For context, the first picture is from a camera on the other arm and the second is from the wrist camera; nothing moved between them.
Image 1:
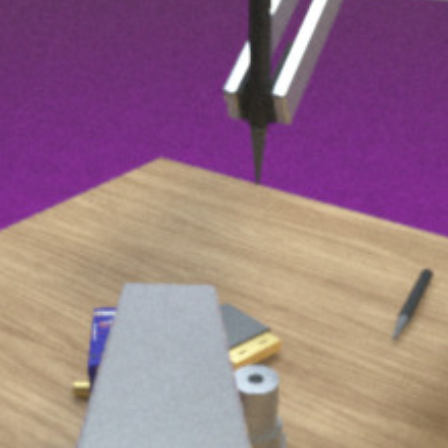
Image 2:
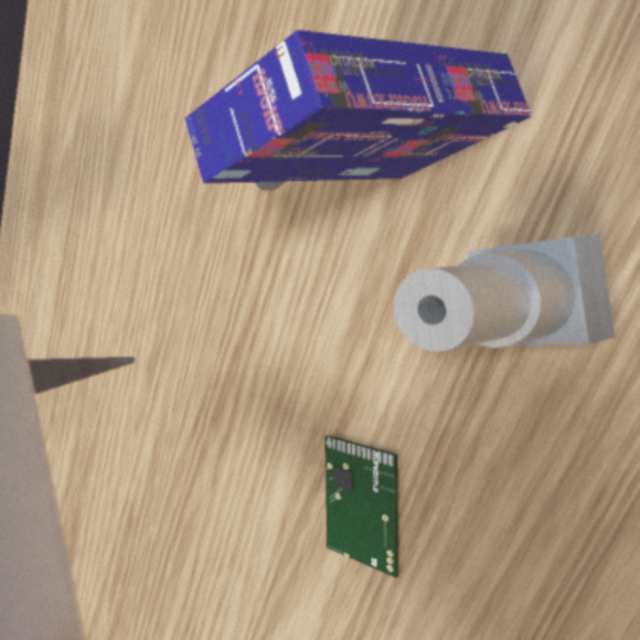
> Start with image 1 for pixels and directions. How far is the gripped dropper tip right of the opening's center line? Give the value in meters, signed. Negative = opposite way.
0.0000
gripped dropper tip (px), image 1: [257, 184]
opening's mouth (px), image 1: [255, 378]
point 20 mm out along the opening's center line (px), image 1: [256, 338]
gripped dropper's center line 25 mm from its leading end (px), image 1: [258, 118]
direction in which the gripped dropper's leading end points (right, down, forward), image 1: [0.00, 0.87, 0.49]
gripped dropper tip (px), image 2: [132, 359]
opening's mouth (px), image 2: [431, 310]
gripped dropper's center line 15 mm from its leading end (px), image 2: [61, 371]
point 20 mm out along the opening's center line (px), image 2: [376, 319]
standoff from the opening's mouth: 0.0871 m
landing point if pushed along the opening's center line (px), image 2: [431, 310]
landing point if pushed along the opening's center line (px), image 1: [255, 379]

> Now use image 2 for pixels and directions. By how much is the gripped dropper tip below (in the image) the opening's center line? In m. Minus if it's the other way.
0.0000
